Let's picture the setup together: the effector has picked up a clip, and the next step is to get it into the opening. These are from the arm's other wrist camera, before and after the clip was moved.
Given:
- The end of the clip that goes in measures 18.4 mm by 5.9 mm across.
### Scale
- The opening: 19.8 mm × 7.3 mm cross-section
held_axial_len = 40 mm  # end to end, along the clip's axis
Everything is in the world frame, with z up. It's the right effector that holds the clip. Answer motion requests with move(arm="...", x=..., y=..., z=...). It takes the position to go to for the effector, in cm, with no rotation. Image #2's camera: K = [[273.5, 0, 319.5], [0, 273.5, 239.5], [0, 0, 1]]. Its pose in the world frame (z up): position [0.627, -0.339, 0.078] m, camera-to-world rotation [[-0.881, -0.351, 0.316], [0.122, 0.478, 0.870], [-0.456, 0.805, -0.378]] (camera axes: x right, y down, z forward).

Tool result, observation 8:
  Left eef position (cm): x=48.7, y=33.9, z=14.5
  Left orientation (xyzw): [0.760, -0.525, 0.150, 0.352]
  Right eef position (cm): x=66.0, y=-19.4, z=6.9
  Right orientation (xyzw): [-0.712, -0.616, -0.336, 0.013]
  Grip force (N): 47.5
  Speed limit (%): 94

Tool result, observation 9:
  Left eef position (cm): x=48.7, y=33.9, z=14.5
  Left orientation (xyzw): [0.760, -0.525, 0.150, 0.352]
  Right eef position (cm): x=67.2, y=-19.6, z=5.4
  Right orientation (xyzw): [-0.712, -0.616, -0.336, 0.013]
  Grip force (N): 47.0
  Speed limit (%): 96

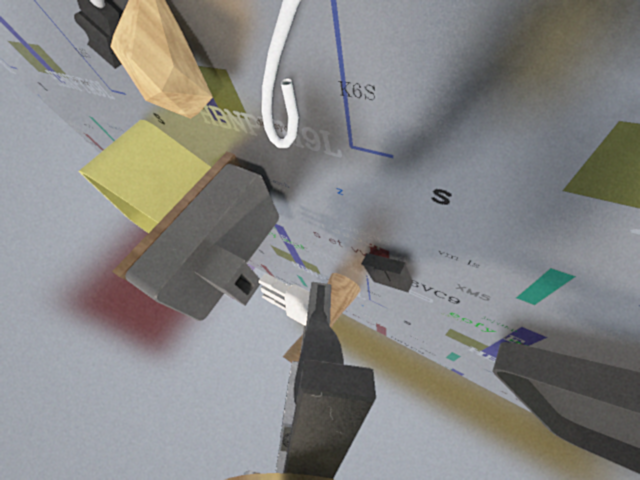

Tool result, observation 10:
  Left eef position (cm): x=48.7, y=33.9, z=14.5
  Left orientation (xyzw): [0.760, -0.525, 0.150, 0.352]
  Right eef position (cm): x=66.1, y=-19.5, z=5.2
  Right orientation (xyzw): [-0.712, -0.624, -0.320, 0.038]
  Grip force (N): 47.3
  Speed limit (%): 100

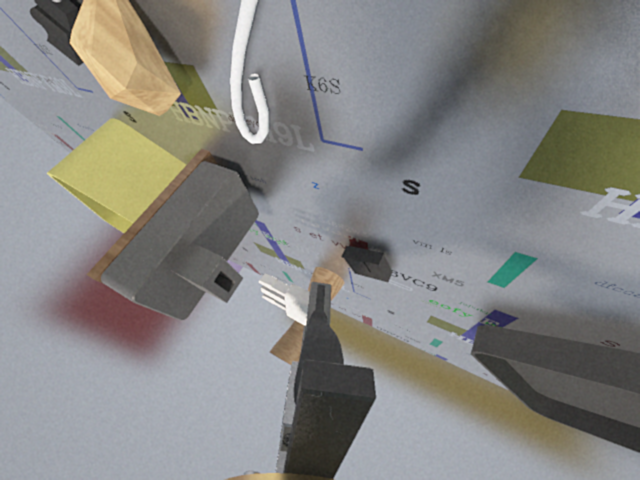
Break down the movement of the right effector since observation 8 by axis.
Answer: x=0.1, y=-0.1, z=-1.7
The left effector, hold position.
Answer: move(arm="left", x=48.7, y=33.9, z=14.5)
